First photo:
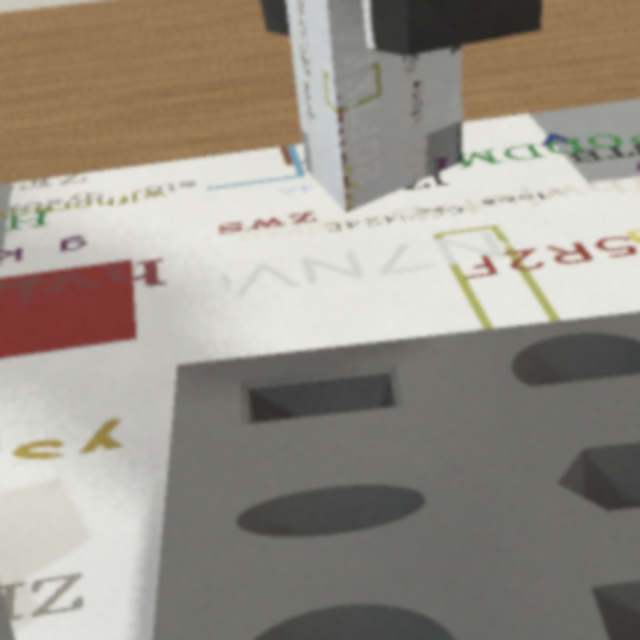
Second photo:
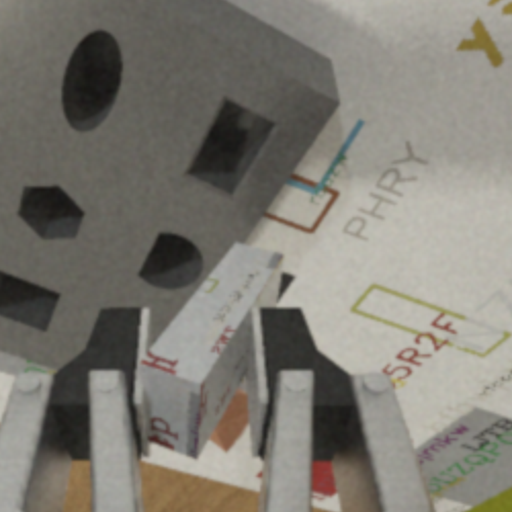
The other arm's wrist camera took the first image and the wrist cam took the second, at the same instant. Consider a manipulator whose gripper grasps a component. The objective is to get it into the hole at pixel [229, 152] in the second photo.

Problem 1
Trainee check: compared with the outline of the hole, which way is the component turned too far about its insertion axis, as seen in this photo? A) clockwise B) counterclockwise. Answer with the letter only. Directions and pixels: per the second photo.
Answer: B
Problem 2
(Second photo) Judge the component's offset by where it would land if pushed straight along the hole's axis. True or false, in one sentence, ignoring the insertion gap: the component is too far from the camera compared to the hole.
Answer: True, it is too far from the camera.
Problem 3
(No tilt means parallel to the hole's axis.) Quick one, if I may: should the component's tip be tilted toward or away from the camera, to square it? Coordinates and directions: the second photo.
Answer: Toward
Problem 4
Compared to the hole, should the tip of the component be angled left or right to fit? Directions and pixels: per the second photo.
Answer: Left.
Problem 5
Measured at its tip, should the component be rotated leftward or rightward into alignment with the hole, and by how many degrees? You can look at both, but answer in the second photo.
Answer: Leftward, 19.1°
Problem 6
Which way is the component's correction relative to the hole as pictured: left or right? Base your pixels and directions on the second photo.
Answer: Left
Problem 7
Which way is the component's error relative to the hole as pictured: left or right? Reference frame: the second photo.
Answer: Right
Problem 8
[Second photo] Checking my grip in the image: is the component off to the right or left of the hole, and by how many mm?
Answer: Right, 8.8 mm
